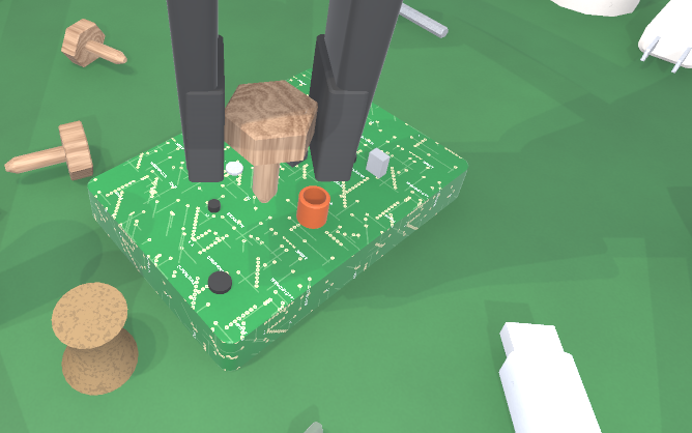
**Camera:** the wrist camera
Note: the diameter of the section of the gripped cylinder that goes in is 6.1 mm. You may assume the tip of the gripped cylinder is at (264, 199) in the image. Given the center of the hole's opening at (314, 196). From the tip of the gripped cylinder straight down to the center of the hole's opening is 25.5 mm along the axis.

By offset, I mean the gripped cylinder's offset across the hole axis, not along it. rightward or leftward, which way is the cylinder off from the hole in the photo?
leftward
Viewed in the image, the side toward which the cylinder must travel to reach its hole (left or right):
Right
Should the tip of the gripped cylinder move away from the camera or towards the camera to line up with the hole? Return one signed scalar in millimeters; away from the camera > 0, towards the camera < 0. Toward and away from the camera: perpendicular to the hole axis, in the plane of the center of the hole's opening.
27.8
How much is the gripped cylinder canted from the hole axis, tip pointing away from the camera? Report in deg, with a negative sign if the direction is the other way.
1
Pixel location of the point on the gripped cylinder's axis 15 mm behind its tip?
(267, 155)
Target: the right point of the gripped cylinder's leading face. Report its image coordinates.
(269, 199)
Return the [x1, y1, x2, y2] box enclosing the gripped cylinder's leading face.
[258, 195, 269, 203]
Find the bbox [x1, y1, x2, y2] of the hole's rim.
[303, 187, 326, 204]
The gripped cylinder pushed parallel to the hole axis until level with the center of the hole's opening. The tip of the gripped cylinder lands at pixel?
(259, 263)
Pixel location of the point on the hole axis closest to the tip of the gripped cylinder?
(324, 132)
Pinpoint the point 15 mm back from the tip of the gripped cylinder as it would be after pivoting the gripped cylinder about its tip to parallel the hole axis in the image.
(267, 154)
